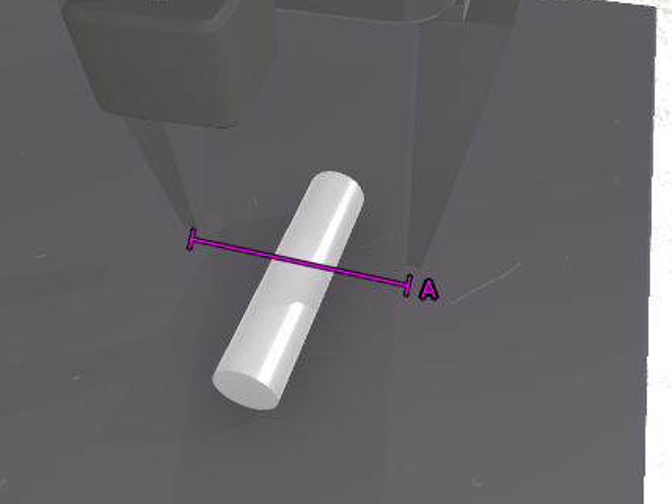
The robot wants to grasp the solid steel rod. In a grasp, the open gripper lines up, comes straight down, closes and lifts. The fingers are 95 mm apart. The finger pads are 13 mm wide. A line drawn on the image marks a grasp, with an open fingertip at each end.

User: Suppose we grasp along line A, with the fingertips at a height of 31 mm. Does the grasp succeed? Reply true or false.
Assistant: false
